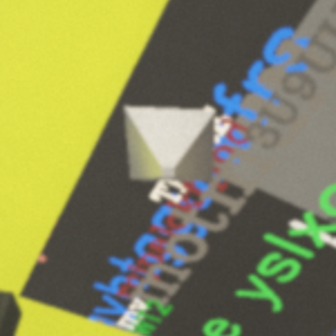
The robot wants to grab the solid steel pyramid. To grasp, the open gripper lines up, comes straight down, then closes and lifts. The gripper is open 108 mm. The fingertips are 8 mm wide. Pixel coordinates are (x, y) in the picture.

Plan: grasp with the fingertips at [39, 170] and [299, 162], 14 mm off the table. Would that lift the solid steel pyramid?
No
